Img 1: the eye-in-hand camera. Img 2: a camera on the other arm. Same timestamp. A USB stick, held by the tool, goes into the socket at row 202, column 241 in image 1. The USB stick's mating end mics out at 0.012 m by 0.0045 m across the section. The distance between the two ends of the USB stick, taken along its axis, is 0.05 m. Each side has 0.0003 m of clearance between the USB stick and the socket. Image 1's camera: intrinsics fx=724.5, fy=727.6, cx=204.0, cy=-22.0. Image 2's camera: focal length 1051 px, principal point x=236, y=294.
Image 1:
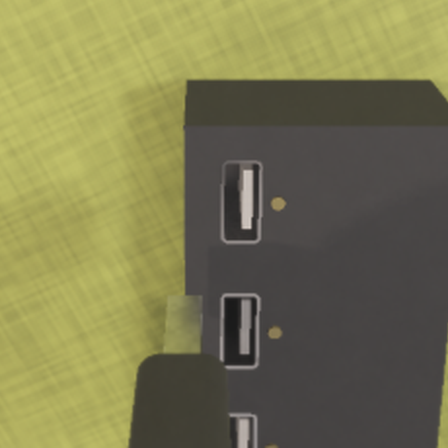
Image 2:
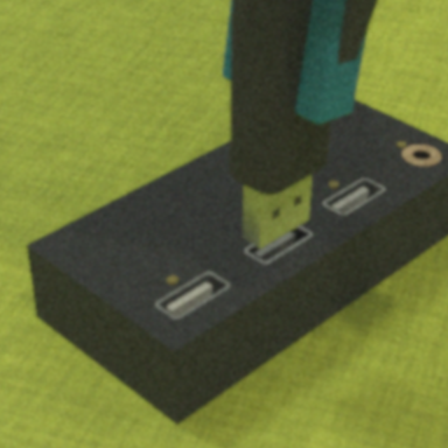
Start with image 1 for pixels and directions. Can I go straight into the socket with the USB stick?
Not yet. Move the USB stick 8.2 mm right and 11.7 mm to the near side. Then guide it straight in.
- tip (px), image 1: x=185, y=332
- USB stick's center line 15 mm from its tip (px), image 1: x=181, y=427
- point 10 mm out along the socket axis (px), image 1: x=245, y=243
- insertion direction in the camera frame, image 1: [0.00, -0.24, 0.97]
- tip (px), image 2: x=275, y=229
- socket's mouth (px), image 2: x=193, y=294
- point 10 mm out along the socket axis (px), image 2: x=192, y=249
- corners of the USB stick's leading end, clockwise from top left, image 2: x=241, y=238, x=290, y=209, x=309, y=220, x=260, y=249
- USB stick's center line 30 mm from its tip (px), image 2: x=283, y=68
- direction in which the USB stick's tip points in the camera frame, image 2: [-0.02, 0.77, 0.64]
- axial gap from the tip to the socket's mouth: 12.3 mm
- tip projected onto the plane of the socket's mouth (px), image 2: x=273, y=285
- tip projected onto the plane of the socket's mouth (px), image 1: x=187, y=273
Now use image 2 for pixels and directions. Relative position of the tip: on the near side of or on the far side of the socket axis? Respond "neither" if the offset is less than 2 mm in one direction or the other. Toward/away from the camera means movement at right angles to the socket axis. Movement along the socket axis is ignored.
far side
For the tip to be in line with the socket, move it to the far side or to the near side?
near side
